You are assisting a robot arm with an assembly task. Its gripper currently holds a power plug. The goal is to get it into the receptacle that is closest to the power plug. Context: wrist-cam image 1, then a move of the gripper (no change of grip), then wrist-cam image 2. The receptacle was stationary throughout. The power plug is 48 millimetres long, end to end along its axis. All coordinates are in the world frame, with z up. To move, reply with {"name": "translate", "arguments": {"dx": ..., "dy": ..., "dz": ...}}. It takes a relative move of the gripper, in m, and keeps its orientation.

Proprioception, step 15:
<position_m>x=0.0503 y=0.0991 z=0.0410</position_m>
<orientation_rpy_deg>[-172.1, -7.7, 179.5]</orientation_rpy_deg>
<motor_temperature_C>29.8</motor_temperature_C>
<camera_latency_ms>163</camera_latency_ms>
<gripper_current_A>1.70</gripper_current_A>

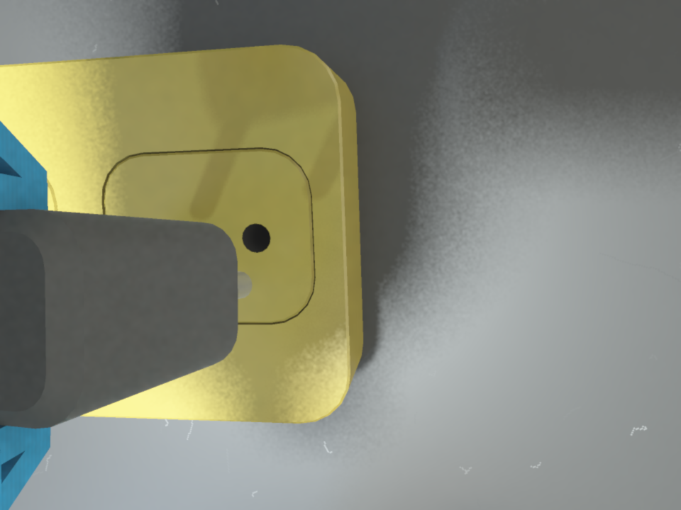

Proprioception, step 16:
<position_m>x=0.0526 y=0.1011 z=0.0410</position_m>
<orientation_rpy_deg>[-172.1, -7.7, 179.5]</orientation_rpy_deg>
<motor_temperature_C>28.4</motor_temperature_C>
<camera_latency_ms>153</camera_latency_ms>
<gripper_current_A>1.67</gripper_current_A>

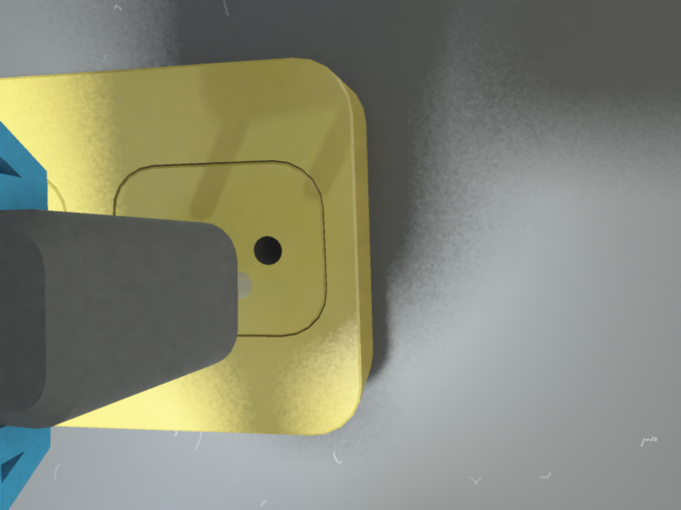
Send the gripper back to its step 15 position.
{"name": "translate", "arguments": {"dx": -0.0023, "dy": -0.0020, "dz": 0.0000}}
